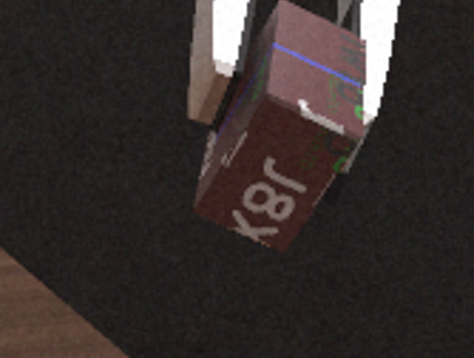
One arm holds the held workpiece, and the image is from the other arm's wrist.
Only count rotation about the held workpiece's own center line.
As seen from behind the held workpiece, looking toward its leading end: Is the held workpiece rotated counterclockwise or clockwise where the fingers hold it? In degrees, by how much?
7° counterclockwise
